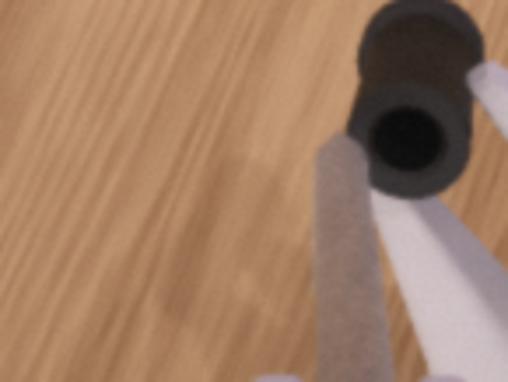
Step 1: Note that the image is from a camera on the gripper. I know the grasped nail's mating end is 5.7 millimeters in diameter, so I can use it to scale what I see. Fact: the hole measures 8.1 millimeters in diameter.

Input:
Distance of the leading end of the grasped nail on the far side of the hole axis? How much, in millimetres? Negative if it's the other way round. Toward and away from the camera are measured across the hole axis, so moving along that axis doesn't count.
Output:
-1
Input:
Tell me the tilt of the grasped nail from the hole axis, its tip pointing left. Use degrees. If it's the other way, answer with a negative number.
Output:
+8
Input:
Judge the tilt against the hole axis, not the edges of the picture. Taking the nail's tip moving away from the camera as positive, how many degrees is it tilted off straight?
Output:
6°
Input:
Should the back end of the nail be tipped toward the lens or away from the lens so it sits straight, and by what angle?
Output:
Away from the lens, 6°
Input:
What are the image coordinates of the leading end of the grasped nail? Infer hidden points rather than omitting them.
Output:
[338, 133]
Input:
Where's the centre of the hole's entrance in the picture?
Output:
[407, 143]
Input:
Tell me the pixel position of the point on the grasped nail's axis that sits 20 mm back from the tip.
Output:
[343, 207]
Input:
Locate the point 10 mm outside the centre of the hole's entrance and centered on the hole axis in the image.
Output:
[400, 182]
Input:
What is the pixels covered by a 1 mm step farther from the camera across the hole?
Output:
7.8
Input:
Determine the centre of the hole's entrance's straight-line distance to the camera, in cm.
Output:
13.4 cm
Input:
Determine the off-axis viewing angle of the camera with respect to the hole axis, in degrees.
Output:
25
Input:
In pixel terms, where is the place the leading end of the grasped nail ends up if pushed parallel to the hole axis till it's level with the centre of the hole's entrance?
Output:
[342, 122]
